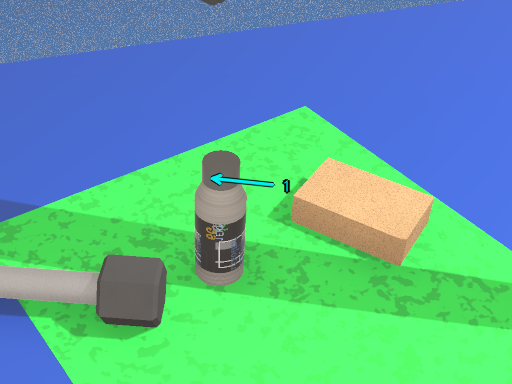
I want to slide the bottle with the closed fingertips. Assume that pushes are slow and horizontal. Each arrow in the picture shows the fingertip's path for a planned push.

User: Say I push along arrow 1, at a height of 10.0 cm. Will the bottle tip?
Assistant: Yes.
